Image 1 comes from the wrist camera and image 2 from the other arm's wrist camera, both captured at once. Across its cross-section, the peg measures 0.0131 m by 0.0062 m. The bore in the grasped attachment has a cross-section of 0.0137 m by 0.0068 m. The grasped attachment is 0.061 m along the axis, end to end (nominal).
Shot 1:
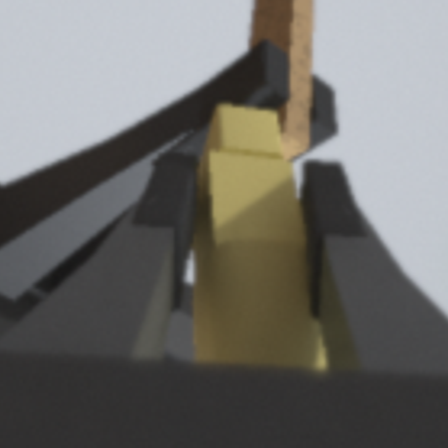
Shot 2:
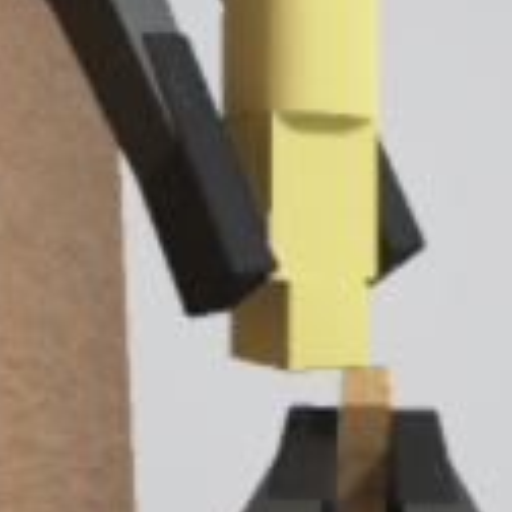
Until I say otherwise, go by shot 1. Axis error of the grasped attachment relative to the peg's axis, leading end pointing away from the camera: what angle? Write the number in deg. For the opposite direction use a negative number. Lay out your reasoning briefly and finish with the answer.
If it were straight, the grasped attachment would be seen about 55° from end-on
It's seen about 43° from end-on
Its rear end leans 55 - 43 = 12° closer to the camera, so its leading end points farther from the camera
Answer: 12
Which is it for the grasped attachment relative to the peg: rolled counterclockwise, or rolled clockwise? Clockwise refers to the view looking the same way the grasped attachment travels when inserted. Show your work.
Across its leading end, its midline runs from (206, 140) to (264, 147)
Matched to the peg, that would run from (213, 129) to (256, 158)
So it's rolled about 31° counterclockwise
Answer: counterclockwise
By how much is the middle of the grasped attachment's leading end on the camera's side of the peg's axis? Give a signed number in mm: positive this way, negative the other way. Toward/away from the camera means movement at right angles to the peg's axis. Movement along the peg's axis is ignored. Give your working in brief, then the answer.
Shot 1: leading end at (235, 144), peg at (271, 154)
Shot 2: leading end at (294, 362), peg at (364, 383)
Let g be the gap along the axis, d the offset away from shot 1's camera, and s the offset to the right in shot 1
s ≈ -6.7 mm
In shot 1 it looks -1.2 mm out along the axis: 0.82 g + 0.57 d + 0.01 s = -1.2
In shot 2 it looks 2.4 mm out along the axis: 0.93 g - 0.28 d + 0.25 s = 2.4
Solving: g = 2.6 mm, d = -5.8 mm
Answer: 5.8
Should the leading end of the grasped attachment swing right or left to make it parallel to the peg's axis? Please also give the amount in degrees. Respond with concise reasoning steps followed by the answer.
Leading end at (235, 144)
30 mm back along its center line: (250, 280)
If it were straight, that would be at (218, 301)
The difference has a component of 30.5 px right
At about 6.46 px/mm, that's 30.5 / 6.46 = 4.7 mm
Its rear end leans asin(4.7 / 30) = 9° that way, so its leading end points left
Answer: right, 9 deg
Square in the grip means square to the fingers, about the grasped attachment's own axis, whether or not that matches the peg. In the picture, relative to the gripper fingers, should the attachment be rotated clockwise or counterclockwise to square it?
It should be rotated counterclockwise.
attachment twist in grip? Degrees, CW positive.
+12°
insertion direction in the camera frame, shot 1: [0.10, -0.74, 0.66]
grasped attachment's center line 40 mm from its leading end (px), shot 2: (297, 45)
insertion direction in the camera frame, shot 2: [-0.02, 0.97, 0.25]
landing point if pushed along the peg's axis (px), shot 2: (294, 382)
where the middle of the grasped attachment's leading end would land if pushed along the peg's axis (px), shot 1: (237, 132)
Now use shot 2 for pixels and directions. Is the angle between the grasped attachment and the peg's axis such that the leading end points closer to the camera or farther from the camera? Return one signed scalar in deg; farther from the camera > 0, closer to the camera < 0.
-15
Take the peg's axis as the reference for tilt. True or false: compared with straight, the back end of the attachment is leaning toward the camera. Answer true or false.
false
